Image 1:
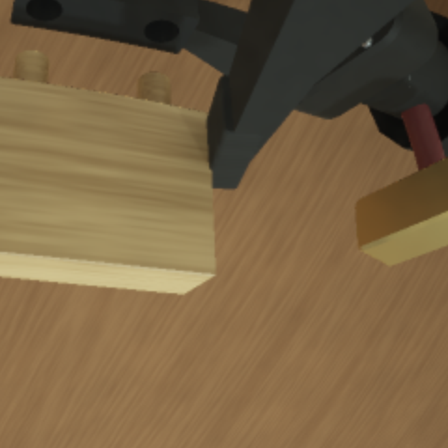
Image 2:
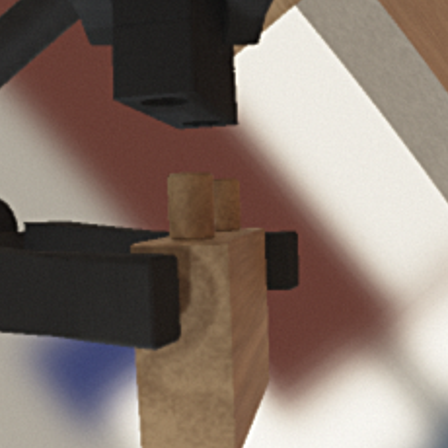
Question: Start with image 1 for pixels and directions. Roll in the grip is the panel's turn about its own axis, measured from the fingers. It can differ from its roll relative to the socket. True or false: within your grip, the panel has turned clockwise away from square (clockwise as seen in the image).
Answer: True
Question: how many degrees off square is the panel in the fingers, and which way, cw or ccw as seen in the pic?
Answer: 14.7° cw
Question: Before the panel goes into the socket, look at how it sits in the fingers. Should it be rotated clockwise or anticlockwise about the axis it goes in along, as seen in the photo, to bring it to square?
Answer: It should be rotated anticlockwise.
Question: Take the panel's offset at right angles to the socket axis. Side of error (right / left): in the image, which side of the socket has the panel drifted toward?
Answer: Left
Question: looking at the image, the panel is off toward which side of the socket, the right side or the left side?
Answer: the left side
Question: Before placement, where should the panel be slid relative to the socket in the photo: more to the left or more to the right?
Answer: It should be slid more to the right.
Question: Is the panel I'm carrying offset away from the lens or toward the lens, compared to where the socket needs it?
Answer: It's offset away from the lens.
